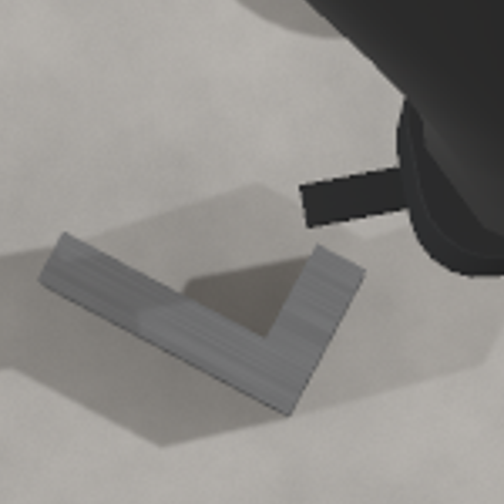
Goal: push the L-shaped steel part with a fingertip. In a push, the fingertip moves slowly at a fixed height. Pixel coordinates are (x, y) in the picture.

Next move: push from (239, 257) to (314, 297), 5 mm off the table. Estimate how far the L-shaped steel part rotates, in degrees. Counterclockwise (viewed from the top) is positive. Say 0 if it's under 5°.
-11

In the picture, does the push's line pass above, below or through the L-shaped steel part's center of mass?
Above it

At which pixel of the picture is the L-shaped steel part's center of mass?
(216, 321)
